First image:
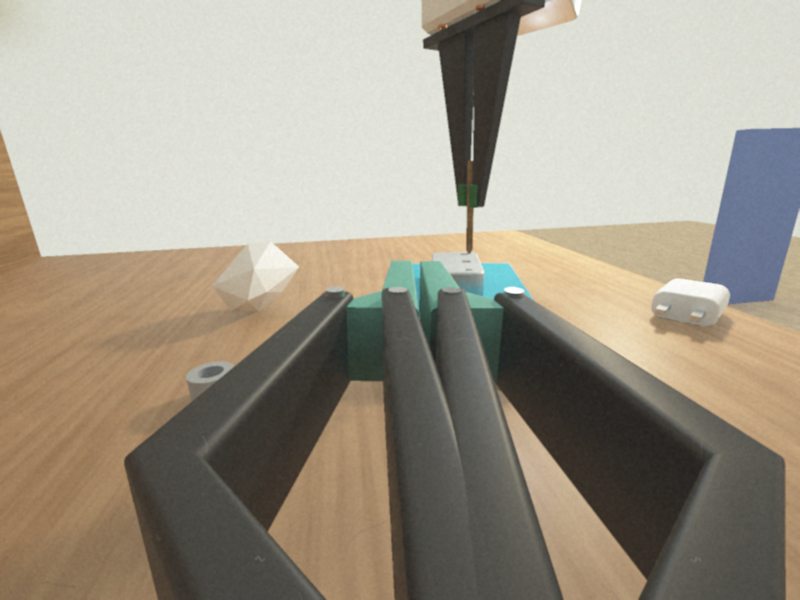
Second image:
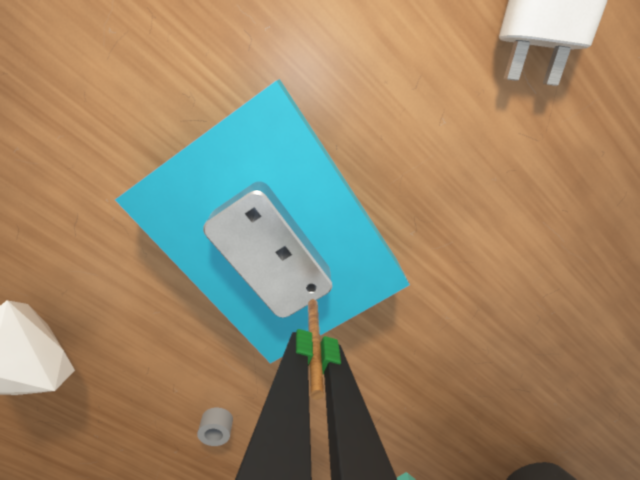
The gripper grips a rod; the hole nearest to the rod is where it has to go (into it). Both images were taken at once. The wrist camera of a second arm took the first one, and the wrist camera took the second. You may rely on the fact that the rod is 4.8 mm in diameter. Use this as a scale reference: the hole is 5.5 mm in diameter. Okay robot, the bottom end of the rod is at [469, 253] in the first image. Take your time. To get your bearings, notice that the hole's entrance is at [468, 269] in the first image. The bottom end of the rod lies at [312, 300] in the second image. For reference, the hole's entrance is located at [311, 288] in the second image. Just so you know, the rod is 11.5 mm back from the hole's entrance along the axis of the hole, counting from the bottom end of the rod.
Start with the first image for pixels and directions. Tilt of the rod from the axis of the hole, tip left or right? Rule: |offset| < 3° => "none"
none
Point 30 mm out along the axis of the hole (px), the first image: [469, 226]
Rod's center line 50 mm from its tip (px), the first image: [471, 177]
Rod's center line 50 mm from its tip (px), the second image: [316, 373]
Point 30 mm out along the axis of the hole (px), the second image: [313, 323]
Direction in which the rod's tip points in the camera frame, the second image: [-0.04, -0.41, 0.91]
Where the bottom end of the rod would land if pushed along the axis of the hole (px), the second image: [312, 288]
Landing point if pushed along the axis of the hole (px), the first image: [468, 269]
